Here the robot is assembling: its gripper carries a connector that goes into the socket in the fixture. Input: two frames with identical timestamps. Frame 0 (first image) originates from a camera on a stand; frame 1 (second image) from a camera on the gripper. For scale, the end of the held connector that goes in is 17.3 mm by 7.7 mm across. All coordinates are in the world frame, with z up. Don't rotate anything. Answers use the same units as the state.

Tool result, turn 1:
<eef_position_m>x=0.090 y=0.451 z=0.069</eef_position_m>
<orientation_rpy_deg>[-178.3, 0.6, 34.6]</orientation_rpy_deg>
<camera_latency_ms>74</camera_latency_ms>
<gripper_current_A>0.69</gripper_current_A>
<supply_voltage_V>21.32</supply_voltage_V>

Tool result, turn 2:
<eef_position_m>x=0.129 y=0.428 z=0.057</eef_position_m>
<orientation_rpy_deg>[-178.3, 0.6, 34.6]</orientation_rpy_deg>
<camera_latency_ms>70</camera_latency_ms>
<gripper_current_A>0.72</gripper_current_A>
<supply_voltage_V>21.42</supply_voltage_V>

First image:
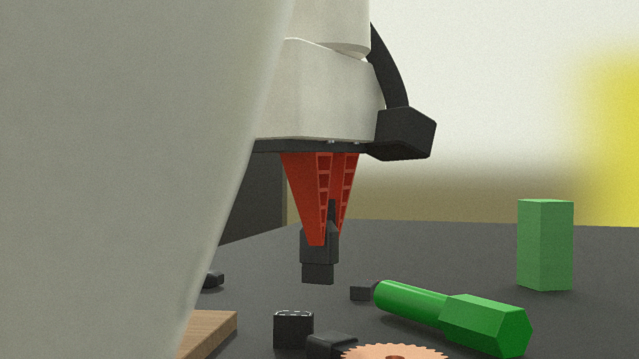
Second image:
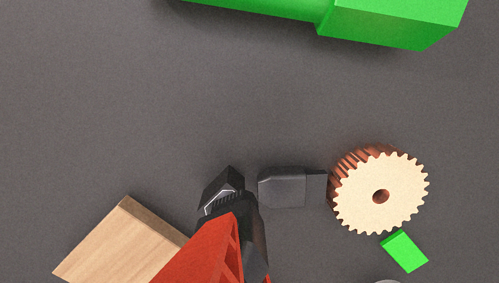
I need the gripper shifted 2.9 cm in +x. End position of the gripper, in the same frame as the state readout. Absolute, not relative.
x=0.158 y=0.428 z=0.057

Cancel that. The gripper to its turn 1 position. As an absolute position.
x=0.090 y=0.451 z=0.069
